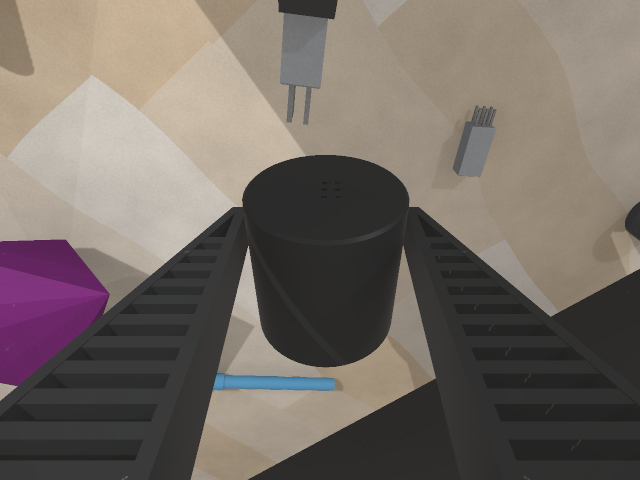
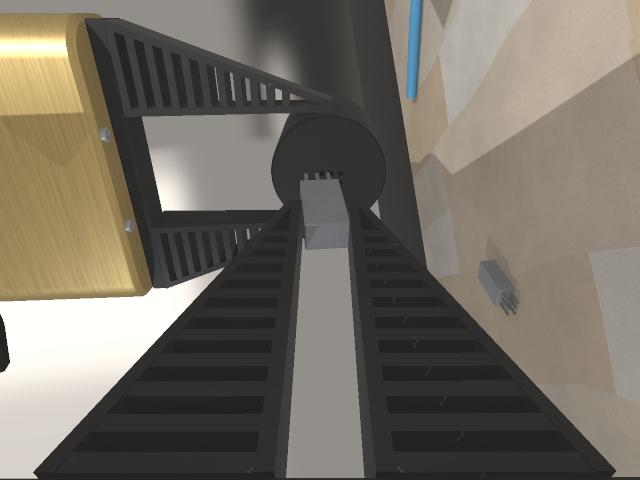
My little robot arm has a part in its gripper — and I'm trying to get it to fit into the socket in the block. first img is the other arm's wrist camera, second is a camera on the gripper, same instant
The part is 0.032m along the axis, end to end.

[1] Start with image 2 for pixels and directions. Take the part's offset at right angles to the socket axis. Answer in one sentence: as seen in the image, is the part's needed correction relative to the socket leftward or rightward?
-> Its needed correction is rightward.

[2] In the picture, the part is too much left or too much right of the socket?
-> Too much left

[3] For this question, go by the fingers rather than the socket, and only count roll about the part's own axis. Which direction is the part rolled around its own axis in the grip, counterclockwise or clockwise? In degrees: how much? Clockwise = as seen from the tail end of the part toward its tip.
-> 0°

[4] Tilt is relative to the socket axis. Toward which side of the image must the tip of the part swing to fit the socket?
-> Right

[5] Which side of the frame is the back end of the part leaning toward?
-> Right

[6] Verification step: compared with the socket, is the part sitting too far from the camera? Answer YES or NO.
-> NO

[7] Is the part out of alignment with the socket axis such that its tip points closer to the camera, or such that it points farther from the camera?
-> closer
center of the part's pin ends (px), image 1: [298, 118]
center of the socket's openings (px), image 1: [330, 188]
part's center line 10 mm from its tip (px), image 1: [302, 69]
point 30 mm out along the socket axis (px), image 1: [331, 68]
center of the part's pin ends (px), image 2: [316, 179]
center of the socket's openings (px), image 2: [331, 178]
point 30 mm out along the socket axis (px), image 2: [332, 212]
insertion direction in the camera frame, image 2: [0.00, -0.49, 0.87]
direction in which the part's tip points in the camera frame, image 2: [-0.10, -0.59, 0.80]
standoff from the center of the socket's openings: 21 mm
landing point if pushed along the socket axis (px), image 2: [317, 159]
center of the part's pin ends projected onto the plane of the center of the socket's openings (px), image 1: [301, 199]
